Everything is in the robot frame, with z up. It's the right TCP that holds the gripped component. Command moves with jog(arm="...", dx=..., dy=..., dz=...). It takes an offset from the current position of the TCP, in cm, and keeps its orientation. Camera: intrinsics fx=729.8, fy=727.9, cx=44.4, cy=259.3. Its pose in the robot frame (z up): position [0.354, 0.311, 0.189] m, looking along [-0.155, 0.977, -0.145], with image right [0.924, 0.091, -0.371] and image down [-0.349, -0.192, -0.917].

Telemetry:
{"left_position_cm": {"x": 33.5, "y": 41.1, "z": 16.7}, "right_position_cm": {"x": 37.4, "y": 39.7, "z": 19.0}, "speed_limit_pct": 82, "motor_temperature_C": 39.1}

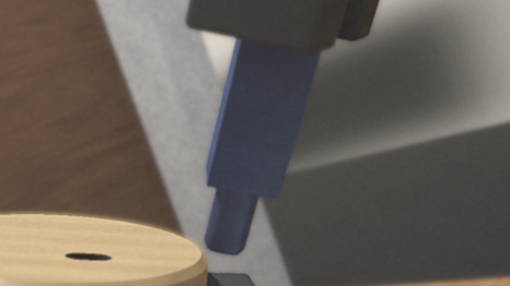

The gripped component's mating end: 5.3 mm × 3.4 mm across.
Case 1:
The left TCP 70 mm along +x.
jog(arm="left", dx=7.0, dy=0.0, dz=0.0)
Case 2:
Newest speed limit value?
82%
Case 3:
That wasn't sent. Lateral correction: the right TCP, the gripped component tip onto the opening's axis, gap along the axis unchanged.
jog(arm="right", dx=-1.5, dy=-0.5, dz=0.7)
